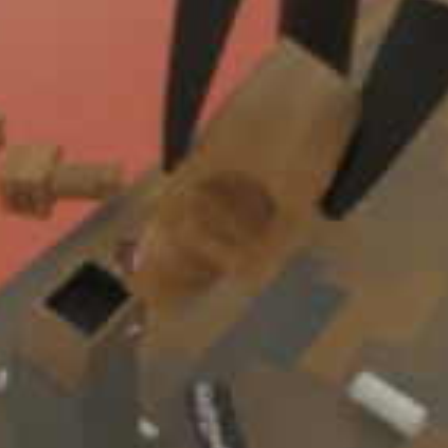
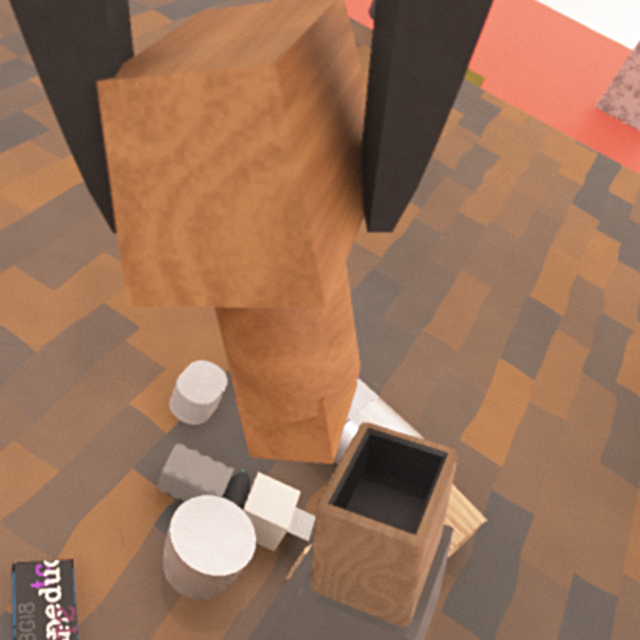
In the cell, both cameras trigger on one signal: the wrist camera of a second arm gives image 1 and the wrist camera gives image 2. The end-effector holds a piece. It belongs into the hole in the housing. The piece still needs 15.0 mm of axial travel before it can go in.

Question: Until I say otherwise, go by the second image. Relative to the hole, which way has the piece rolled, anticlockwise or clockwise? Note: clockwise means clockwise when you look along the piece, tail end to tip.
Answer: Anticlockwise

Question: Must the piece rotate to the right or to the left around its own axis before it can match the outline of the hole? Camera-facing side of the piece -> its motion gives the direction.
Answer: Left

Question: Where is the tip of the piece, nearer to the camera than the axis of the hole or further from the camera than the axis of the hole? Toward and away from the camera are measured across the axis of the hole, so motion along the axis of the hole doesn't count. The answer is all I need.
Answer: Nearer

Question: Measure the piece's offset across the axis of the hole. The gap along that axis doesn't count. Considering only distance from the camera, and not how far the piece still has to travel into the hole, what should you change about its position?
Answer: Move it farther from the camera

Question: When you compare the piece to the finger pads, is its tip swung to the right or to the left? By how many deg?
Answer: 10° right

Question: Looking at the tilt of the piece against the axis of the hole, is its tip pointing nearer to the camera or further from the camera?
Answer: Nearer

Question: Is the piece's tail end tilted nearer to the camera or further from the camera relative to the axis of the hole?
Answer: Further

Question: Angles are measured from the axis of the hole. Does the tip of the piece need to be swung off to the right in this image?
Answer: No.

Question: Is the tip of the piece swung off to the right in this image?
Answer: Yes.

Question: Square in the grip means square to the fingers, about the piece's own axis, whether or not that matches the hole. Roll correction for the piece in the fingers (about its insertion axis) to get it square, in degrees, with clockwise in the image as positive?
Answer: -18°

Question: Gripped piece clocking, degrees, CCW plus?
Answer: -18°
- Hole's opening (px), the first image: [90, 296]
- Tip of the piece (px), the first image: [162, 278]
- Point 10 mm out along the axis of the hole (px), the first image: [97, 274]
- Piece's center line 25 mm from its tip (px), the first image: [204, 227]
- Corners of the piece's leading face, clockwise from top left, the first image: [155, 240], [199, 270], [170, 319], [124, 287]
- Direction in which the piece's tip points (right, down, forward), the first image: [-0.41, 0.52, 0.75]
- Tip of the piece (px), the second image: [306, 423]
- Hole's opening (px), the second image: [390, 477]
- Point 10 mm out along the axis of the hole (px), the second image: [395, 441]
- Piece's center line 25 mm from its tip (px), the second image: [285, 312]
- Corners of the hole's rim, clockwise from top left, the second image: [370, 430], [443, 454], [413, 530], [333, 502]
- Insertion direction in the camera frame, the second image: [0.00, 0.82, 0.58]
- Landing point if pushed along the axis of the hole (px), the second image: [303, 478]
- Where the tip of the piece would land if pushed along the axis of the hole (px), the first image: [149, 310]

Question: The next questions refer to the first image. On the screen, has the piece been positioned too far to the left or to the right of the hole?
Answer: It has been positioned too far to the right.
